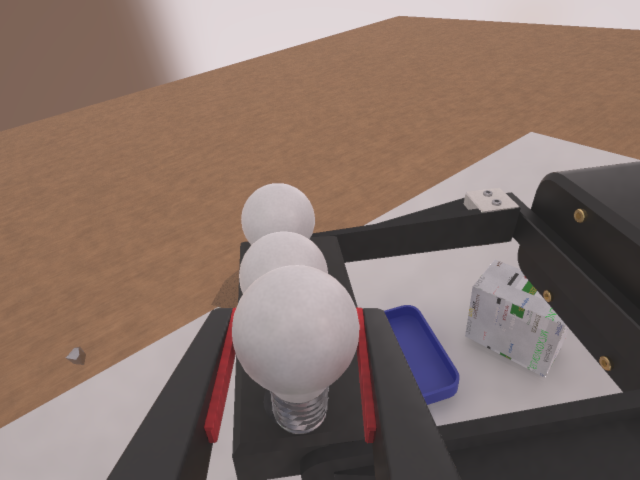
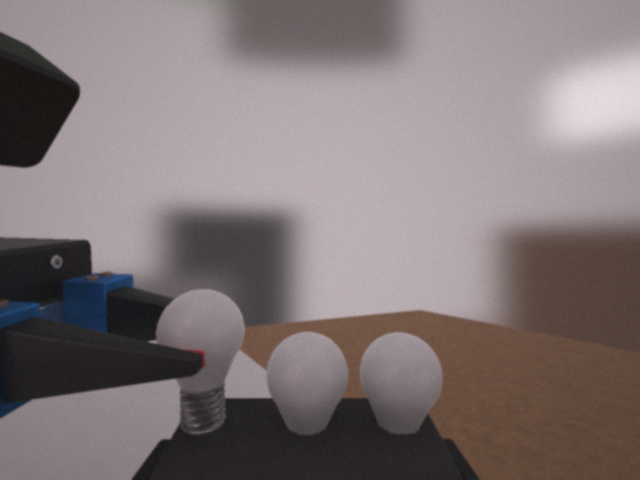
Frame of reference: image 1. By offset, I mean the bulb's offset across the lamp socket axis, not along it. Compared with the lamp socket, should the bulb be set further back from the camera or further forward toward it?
Further back

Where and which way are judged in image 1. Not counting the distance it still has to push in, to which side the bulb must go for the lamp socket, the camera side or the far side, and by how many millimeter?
To the far side, 3.0 mm.

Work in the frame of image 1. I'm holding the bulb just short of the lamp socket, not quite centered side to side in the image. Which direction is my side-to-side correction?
Leftward.

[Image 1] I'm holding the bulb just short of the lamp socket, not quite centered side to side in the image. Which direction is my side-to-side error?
Rightward.
